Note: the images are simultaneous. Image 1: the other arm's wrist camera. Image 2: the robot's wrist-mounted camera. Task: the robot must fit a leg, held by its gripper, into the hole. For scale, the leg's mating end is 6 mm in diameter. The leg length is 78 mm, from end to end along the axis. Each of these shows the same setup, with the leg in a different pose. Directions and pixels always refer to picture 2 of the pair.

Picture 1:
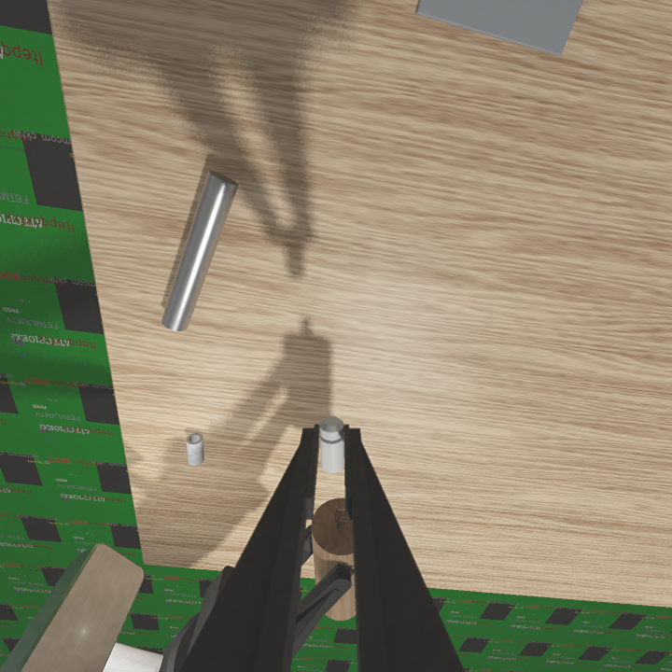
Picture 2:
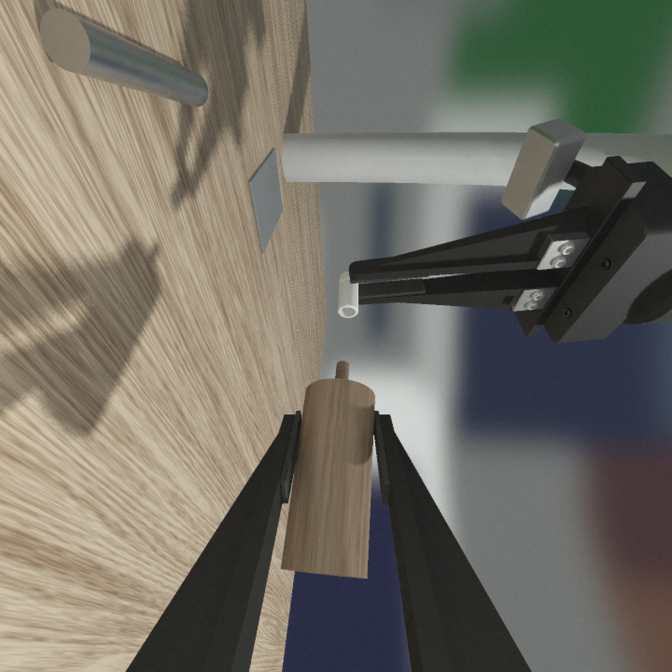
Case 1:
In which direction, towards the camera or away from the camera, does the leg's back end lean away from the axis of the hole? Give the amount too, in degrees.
1° towards
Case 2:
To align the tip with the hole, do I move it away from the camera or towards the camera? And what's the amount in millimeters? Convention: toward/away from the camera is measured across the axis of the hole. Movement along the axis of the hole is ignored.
4.0 mm towards
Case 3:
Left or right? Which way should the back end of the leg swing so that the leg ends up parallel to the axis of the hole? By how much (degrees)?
3° right
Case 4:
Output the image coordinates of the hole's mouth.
(347, 312)
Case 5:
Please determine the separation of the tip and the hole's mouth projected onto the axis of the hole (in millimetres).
26.3

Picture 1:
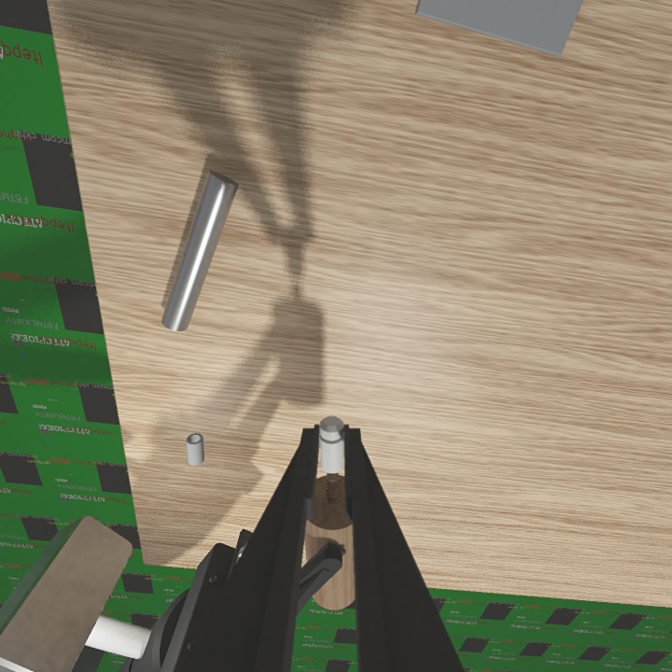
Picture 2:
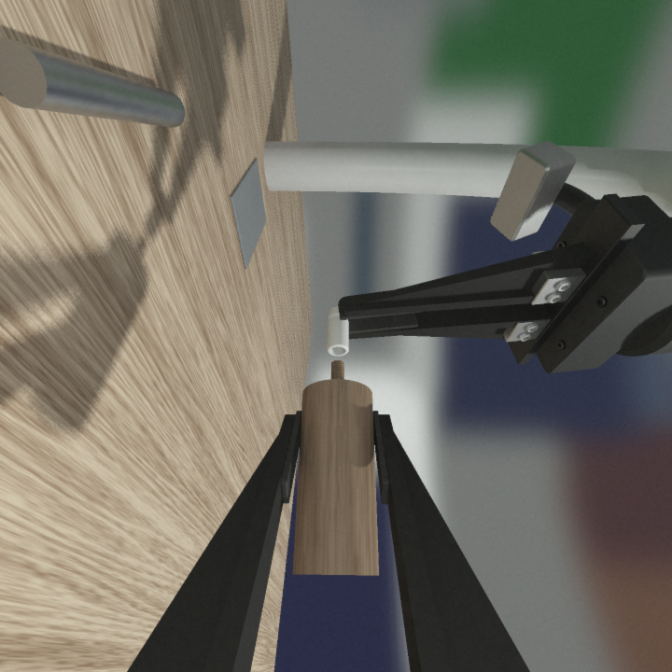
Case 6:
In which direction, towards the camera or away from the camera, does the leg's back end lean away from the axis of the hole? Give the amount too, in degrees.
0°
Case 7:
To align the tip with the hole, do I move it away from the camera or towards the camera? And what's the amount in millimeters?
0.0 mm
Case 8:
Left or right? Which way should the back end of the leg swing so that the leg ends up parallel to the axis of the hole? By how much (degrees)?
0°
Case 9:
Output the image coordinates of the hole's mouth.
(337, 351)
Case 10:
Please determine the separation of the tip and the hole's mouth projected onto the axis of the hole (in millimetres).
6.4

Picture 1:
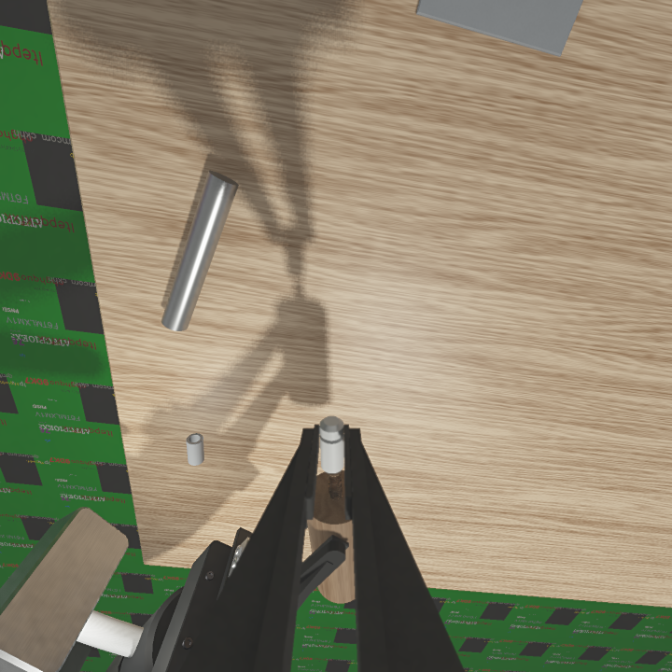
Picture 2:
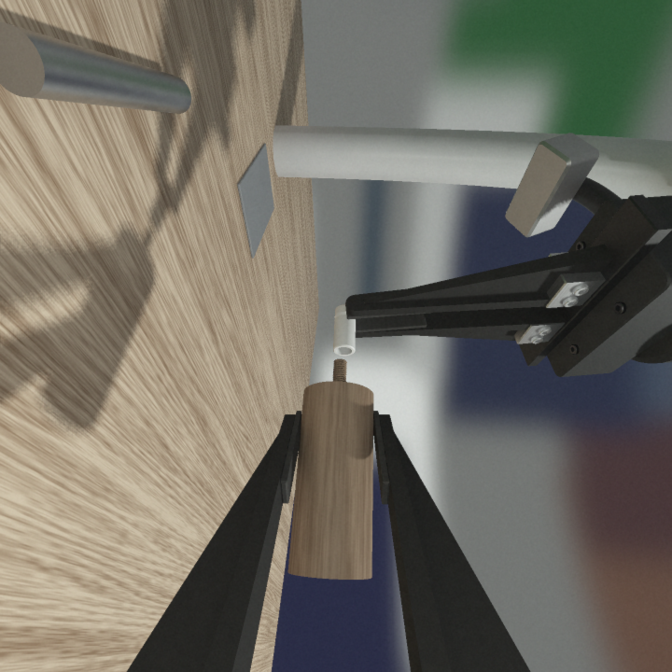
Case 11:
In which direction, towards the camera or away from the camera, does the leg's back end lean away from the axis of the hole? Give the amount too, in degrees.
2° away
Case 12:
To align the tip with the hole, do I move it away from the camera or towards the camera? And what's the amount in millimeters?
0.7 mm towards
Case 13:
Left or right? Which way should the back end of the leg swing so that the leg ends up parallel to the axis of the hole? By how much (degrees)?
1° right
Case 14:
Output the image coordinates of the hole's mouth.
(344, 351)
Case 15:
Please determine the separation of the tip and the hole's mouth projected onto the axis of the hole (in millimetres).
4.9

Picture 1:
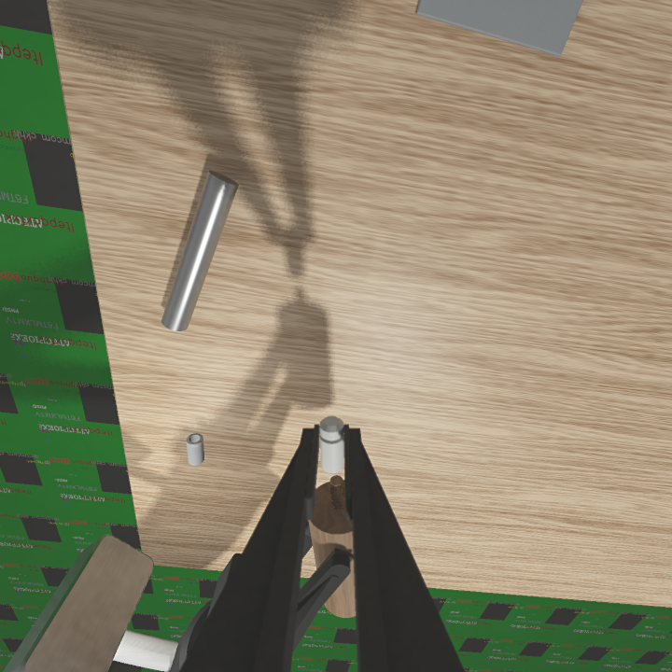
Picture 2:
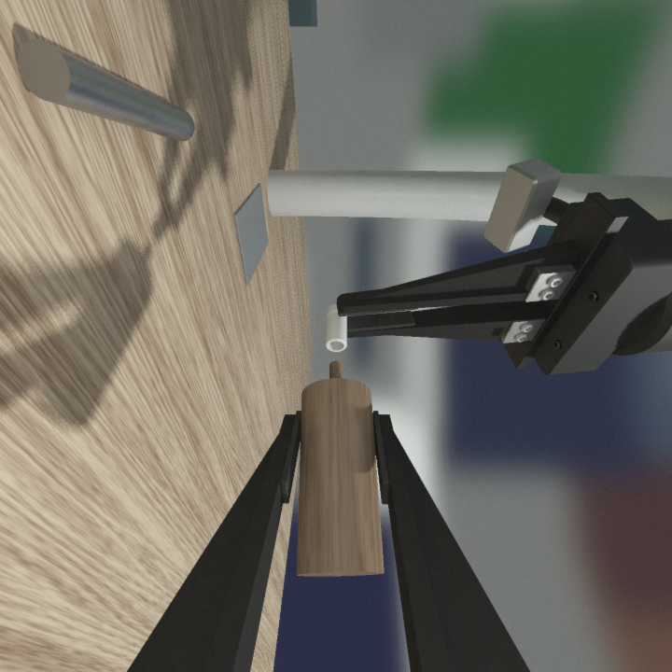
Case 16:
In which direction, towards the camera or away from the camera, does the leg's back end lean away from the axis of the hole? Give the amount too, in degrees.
3° away
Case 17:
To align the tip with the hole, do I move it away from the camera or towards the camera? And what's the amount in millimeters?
1.6 mm towards
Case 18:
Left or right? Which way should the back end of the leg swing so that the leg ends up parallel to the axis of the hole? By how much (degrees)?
2° left
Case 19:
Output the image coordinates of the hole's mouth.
(336, 345)
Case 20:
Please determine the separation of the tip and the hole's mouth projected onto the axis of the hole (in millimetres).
9.0

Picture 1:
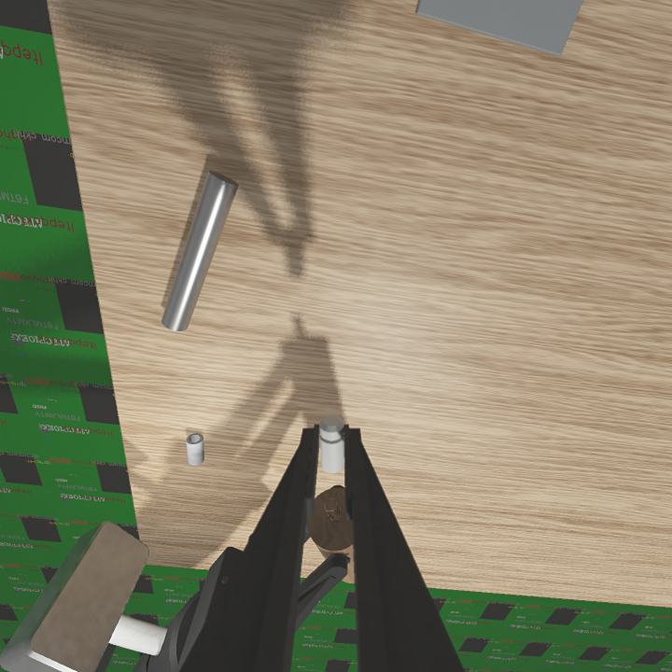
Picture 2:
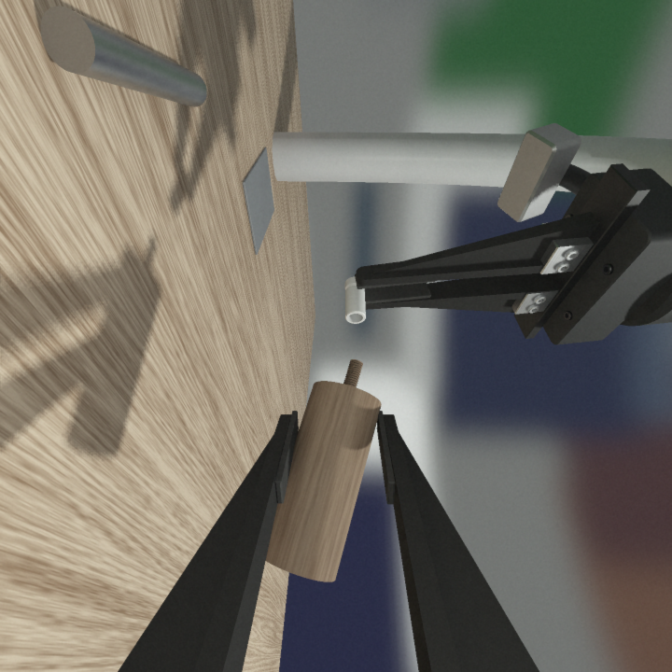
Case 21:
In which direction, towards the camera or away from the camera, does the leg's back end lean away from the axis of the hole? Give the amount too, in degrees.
8° away
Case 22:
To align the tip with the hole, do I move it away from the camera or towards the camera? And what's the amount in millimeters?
1.3 mm away
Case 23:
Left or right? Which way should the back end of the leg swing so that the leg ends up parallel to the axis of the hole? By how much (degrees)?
17° right
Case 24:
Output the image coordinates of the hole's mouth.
(355, 318)
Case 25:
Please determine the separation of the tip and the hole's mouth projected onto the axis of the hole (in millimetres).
24.9

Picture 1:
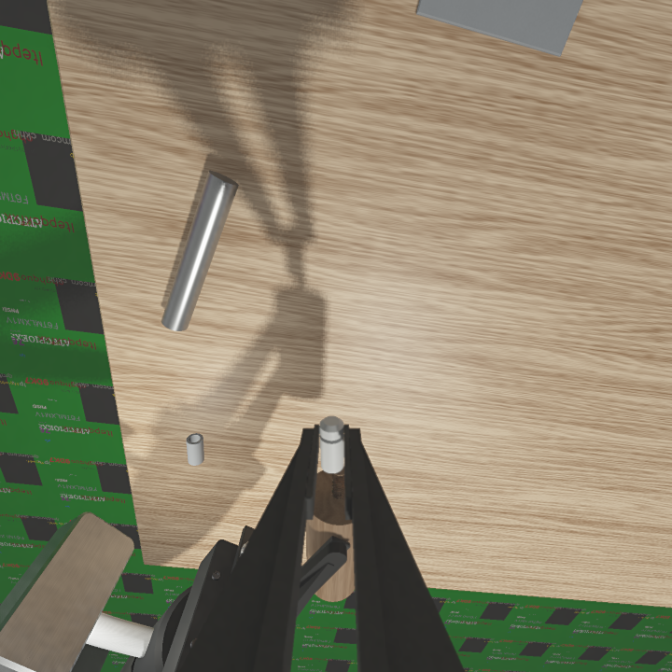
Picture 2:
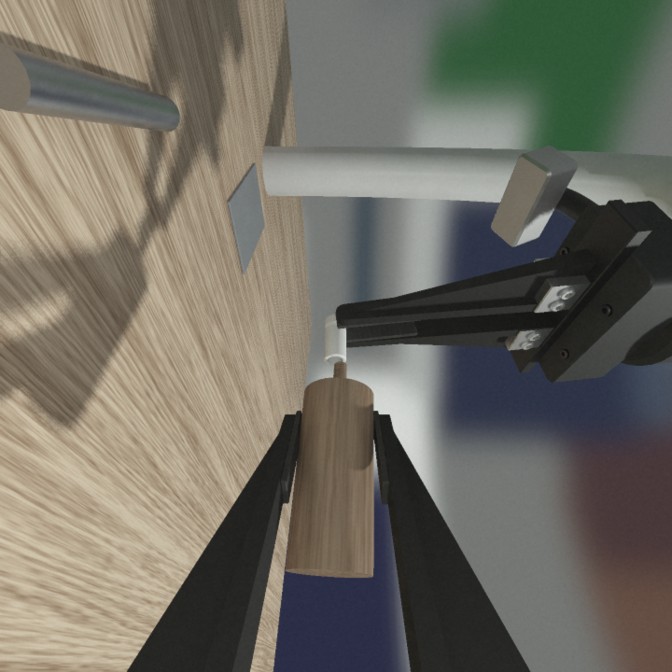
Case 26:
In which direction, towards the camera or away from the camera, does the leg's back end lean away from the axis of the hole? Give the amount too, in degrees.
3° towards
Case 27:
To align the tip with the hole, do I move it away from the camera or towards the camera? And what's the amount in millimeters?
3.2 mm towards
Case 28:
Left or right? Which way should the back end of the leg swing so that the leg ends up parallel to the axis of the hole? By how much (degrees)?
2° right
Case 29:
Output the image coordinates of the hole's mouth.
(335, 360)
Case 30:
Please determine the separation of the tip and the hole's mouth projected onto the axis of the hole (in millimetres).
0.3
